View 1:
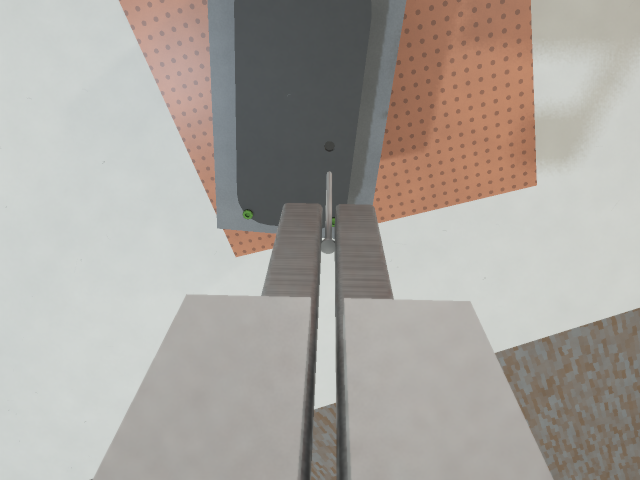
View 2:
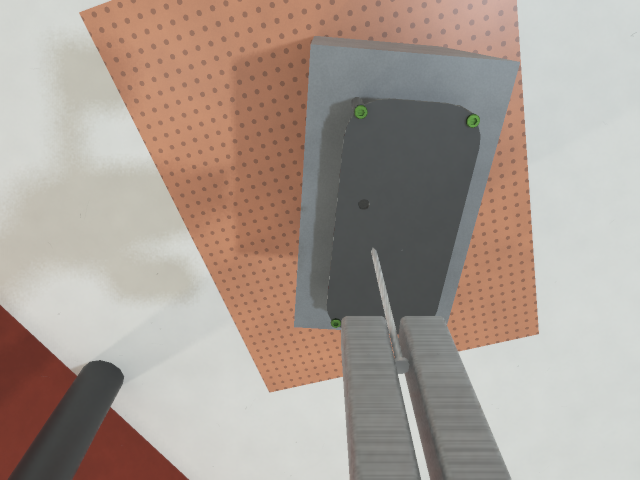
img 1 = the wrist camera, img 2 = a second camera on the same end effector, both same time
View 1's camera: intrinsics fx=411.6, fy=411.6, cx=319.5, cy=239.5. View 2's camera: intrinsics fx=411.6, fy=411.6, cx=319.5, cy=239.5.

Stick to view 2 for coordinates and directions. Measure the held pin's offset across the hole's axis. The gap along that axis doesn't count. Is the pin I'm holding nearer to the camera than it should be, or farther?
It's farther than it should be.
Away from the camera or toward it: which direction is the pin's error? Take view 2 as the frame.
Away from the camera.
